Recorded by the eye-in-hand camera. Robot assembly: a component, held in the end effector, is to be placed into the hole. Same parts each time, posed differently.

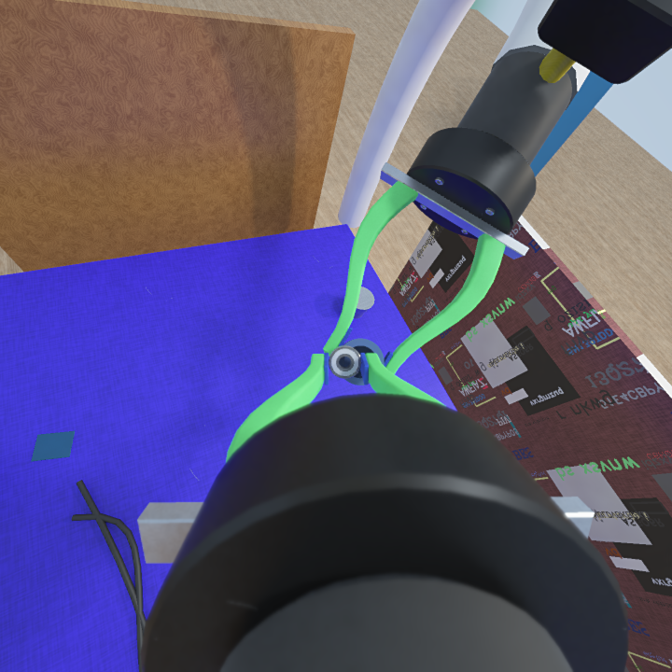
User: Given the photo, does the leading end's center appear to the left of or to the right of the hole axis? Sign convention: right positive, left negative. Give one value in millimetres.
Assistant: -9.8

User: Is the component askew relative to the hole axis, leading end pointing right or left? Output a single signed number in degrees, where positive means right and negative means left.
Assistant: -2

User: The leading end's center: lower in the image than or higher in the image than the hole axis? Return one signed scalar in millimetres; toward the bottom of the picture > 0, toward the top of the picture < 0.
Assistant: -0.5

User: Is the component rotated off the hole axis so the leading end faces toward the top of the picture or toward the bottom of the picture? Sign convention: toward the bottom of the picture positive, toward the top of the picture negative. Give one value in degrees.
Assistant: -2

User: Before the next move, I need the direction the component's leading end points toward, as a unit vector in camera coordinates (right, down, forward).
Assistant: [-0.02, -0.02, 1.00]

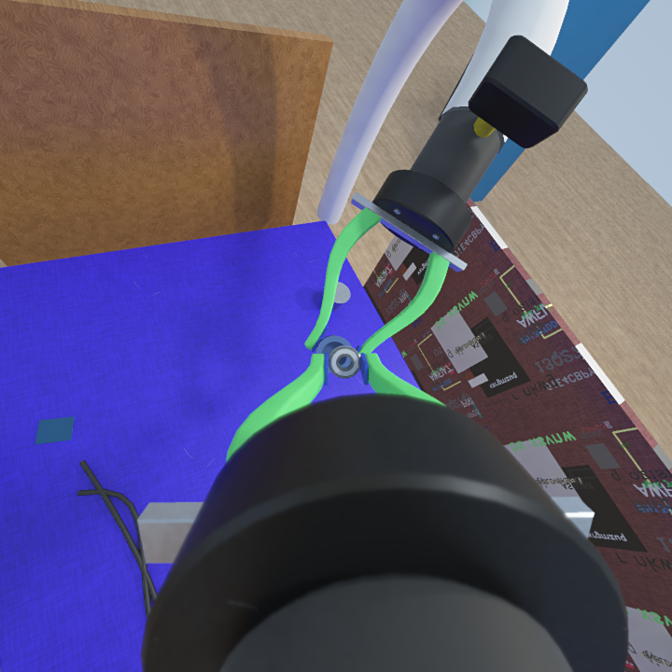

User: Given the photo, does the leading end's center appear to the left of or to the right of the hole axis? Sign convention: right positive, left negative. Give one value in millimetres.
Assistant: +3.6

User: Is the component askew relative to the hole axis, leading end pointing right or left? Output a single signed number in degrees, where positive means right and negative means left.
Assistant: +2

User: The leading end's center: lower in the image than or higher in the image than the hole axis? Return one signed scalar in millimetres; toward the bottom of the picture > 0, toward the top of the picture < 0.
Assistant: -0.1

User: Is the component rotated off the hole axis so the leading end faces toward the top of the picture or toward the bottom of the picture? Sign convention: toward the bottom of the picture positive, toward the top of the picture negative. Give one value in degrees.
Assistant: 0

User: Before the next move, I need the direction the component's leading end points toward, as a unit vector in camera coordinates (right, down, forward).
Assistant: [-0.02, -0.02, 1.00]

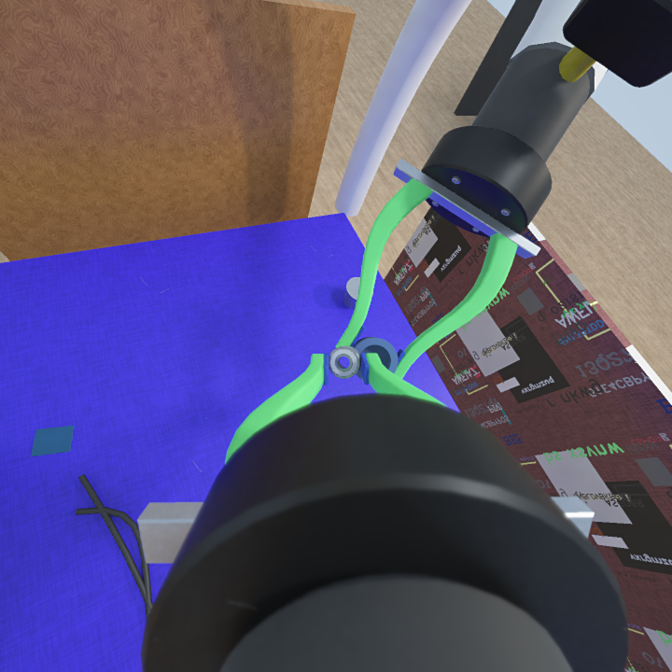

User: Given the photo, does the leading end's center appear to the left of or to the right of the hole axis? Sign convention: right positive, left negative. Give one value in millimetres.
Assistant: -17.9

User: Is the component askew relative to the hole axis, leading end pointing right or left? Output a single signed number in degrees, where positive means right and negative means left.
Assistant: +12

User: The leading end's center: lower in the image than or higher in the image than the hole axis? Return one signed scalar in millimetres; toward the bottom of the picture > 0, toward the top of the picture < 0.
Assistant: -0.1

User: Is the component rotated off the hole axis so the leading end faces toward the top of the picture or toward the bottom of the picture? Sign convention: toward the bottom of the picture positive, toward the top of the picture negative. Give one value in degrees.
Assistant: -1

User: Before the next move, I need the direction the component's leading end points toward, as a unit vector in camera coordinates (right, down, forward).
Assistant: [0.19, -0.04, 0.98]

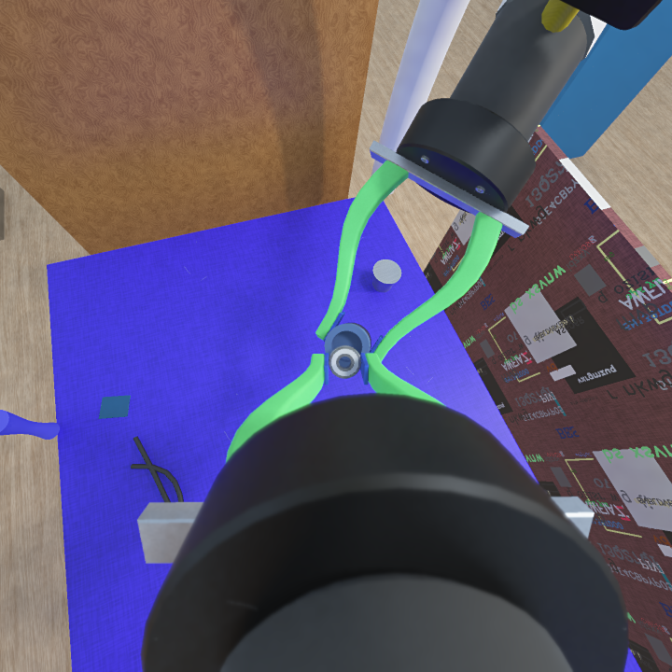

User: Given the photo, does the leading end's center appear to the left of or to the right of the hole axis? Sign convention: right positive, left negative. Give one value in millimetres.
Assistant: -0.1

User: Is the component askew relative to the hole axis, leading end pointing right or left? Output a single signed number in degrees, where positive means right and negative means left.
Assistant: -11

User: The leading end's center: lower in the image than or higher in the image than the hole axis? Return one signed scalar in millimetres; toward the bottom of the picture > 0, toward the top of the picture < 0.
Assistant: +7.9

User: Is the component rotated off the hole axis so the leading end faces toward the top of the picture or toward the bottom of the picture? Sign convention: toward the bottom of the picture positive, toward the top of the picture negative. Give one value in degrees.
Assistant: +3

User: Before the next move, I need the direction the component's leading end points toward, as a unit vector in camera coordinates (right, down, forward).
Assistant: [-0.02, -0.02, 1.00]

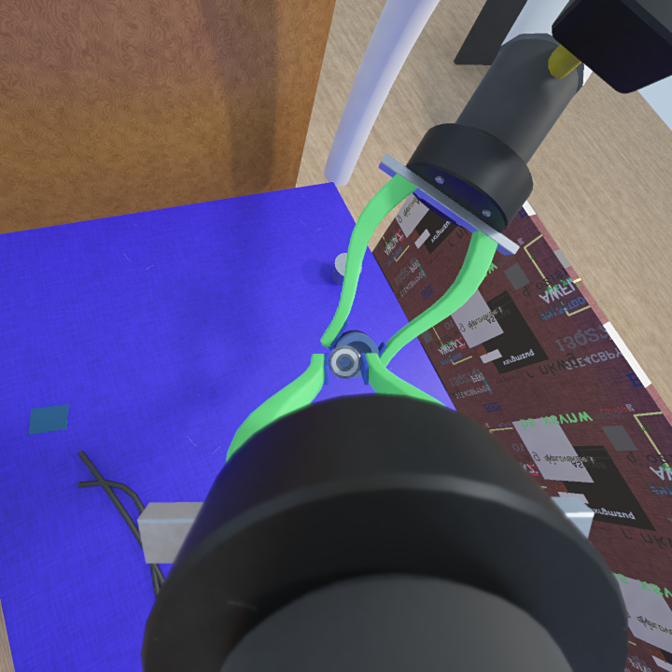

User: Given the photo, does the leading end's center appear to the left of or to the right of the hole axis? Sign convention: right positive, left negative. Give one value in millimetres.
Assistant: -9.2

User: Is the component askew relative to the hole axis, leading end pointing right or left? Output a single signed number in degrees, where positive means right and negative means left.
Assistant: +2

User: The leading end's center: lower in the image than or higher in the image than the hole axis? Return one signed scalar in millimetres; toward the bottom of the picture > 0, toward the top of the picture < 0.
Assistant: +0.5

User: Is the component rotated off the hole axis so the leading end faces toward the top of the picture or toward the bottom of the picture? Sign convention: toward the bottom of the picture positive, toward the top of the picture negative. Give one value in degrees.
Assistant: +6

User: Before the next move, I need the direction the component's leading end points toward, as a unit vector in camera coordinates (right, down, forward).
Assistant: [-0.02, -0.02, 1.00]

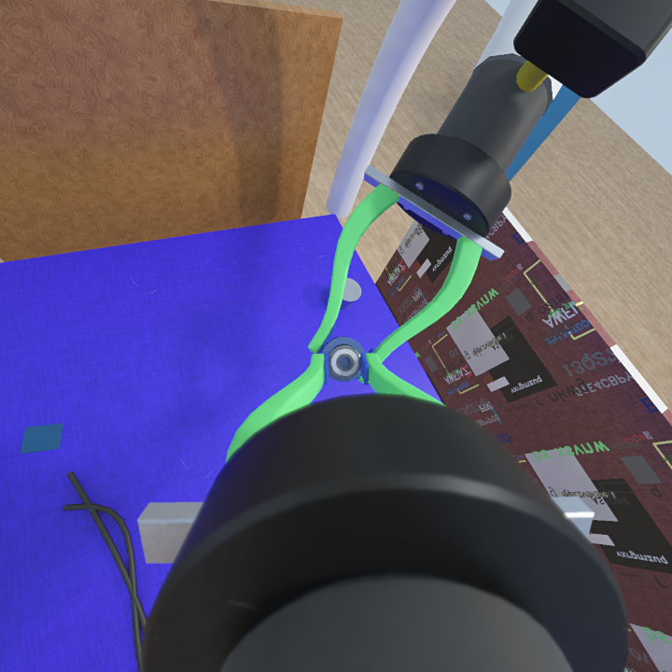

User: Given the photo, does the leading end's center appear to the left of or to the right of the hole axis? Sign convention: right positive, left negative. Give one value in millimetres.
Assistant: 0.0

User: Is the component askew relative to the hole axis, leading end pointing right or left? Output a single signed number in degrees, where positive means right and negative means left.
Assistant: 0

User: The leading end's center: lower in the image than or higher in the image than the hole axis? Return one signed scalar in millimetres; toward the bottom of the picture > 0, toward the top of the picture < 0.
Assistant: 0.0

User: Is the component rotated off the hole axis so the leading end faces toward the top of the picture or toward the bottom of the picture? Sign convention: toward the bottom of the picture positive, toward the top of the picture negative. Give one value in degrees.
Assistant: 0

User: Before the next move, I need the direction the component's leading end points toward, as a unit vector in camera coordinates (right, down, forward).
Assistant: [-0.02, -0.02, 1.00]

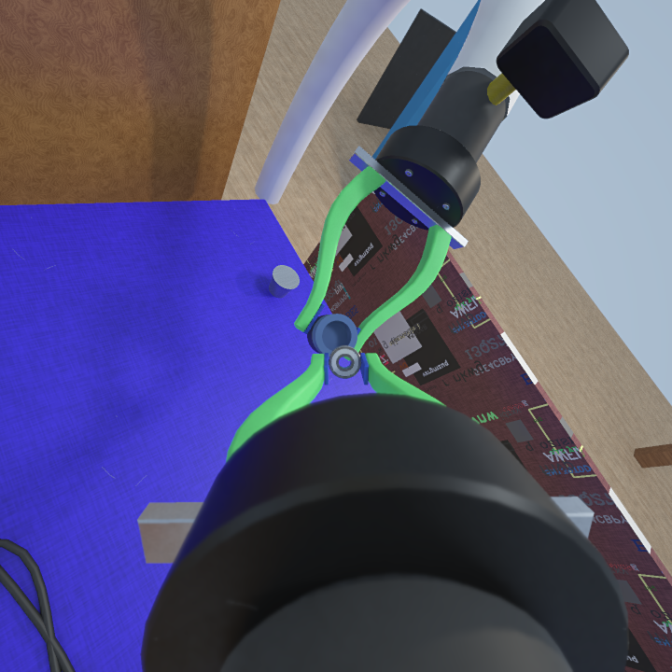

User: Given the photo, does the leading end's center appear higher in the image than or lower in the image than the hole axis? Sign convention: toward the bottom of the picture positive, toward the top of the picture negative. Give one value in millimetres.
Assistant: +14.3

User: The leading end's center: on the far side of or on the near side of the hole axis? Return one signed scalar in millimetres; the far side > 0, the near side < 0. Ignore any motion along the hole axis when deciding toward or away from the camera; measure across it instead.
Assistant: +3.7

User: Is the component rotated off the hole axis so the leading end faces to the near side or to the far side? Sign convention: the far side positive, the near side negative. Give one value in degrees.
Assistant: +17

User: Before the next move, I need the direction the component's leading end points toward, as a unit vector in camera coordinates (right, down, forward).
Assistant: [-0.02, -0.02, 1.00]

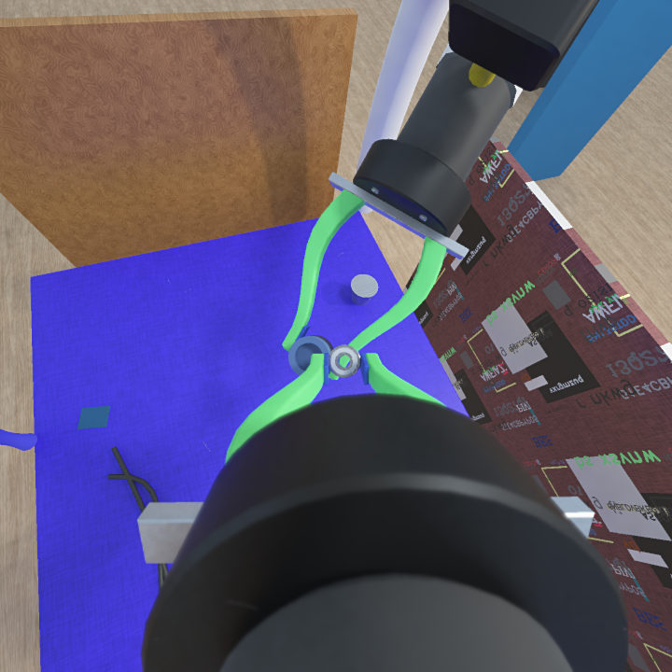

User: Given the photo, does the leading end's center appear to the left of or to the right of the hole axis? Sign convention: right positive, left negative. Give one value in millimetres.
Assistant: +27.8

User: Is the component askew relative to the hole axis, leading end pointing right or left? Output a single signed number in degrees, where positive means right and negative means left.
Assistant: 0

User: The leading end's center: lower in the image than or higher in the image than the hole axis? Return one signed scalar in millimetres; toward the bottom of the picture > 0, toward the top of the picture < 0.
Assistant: -0.5

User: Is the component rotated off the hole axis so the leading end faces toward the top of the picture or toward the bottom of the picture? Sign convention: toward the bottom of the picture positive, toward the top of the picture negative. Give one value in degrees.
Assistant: +7

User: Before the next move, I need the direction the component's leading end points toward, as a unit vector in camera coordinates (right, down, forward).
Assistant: [0.14, 0.08, 0.99]
